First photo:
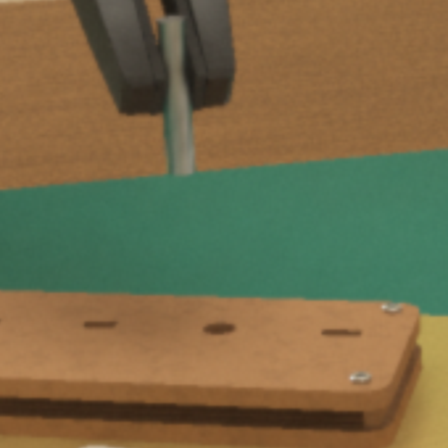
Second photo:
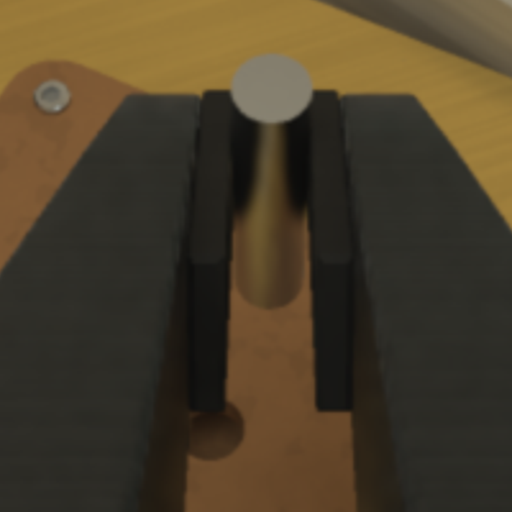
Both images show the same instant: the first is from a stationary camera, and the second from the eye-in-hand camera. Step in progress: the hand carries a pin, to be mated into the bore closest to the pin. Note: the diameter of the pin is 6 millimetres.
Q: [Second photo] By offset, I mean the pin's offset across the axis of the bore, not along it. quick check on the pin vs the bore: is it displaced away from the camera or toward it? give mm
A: toward the camera, 1 mm

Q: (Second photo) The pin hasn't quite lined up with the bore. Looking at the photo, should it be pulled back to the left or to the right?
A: It should be pulled back to the left.

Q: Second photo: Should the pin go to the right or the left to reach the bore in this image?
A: The left

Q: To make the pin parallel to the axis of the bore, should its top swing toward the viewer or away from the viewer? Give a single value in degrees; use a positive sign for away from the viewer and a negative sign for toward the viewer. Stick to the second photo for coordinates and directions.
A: 1
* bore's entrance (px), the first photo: (219, 328)
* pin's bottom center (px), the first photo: (181, 171)
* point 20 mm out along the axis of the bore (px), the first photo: (213, 231)
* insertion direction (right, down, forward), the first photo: [0.06, 1.00, 0.07]
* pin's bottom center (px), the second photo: (269, 277)
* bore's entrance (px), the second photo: (210, 428)
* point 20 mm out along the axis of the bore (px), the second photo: (204, 337)
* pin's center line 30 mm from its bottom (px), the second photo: (271, 94)
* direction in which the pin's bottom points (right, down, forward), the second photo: [-0.01, 0.54, 0.84]
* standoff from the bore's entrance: 33 mm
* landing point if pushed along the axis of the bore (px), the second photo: (269, 434)
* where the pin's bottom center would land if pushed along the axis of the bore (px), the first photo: (190, 331)

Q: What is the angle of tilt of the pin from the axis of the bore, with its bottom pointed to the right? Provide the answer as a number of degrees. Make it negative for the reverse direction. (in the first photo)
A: 1
